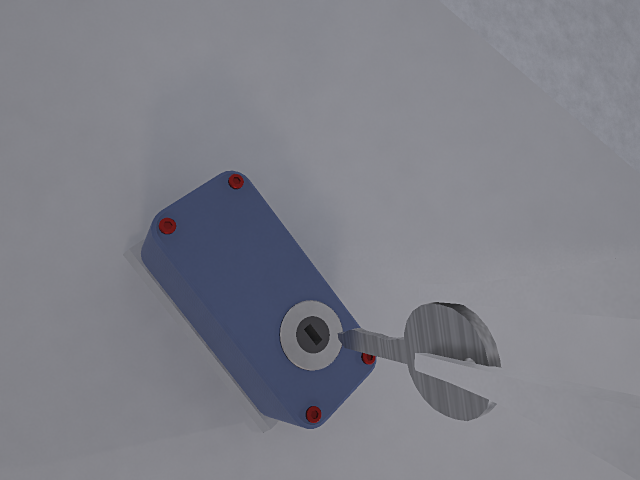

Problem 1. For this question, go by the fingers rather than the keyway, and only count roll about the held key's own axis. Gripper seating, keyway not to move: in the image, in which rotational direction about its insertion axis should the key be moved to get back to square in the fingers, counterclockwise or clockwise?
Clockwise

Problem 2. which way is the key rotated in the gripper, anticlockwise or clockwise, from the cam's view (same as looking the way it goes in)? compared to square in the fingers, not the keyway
anticlockwise

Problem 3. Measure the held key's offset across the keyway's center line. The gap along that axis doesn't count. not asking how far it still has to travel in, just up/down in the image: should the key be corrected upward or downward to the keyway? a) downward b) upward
b

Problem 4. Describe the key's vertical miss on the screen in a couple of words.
Too far down

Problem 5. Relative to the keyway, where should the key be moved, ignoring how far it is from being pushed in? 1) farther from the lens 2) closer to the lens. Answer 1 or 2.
2

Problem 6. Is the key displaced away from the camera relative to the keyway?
Yes

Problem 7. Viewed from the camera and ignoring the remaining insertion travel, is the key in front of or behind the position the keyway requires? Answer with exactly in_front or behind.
behind

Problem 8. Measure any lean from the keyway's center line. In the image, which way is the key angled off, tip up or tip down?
Tip up

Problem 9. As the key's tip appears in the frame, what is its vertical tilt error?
Tip tilted up

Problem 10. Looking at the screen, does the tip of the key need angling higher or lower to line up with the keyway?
Lower

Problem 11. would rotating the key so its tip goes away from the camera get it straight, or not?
yes

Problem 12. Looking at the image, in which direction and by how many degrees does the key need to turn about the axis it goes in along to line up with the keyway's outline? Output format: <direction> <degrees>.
counterclockwise 27
